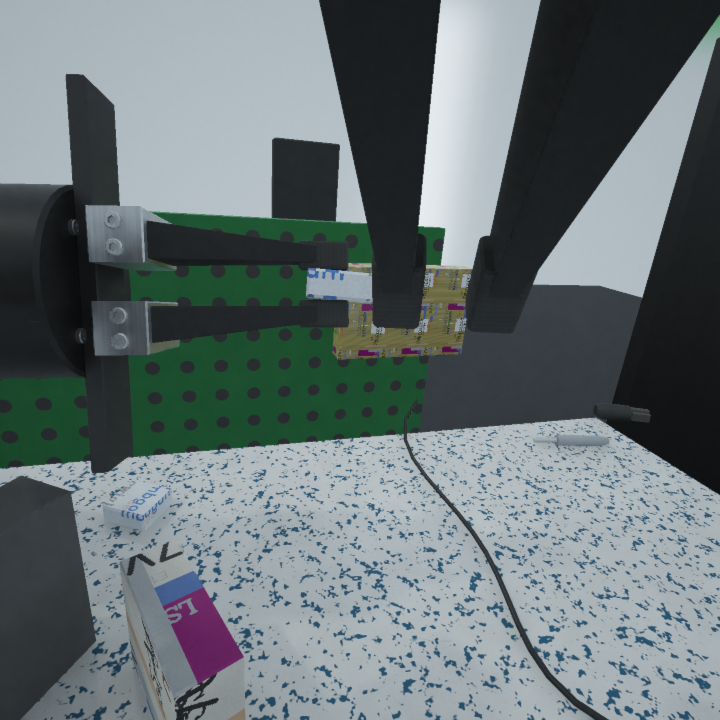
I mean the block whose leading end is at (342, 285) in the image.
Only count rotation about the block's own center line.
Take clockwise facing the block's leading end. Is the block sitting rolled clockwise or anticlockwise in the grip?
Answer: Clockwise
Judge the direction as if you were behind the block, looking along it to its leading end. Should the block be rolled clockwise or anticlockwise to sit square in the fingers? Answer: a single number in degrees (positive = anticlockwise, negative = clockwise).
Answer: -5
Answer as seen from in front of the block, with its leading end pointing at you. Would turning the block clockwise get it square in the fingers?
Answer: No
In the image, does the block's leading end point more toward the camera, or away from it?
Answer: Toward
